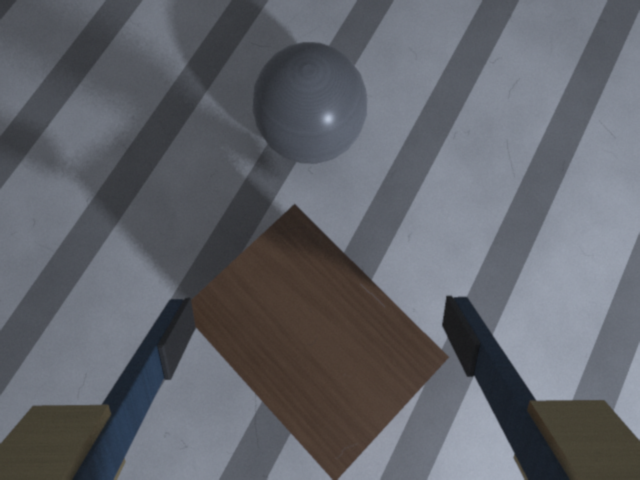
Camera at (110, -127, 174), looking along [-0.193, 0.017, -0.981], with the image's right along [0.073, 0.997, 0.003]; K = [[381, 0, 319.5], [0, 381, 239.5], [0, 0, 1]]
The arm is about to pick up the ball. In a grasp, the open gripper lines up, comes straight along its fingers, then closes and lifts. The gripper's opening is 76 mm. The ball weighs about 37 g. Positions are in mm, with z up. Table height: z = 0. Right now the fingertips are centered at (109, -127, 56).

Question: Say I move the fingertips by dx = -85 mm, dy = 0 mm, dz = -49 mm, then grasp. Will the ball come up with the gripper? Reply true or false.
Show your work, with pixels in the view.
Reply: Open fingertips: (225, 131) and (386, 130)
Their height above the table: 7 mm
Way in: clear.
The fingers overlap it by 36 mm from their tips.
Width at the pads: 46 mm
Once gripped, the pads press on it about 15° from head-on.
Weight: about 37 g
Center of mass: (310, 106)
The pads can hold that.
Answer: true
